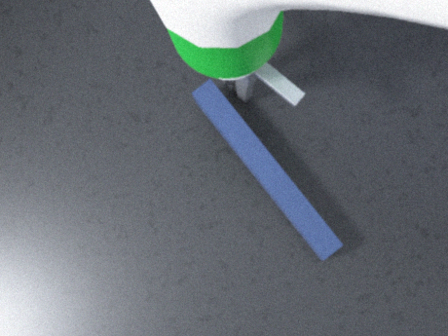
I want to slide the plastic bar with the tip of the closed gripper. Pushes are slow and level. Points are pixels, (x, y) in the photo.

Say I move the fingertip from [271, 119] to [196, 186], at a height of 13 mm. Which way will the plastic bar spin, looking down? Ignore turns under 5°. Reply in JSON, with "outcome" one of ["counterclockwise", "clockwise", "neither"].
{"outcome": "counterclockwise"}
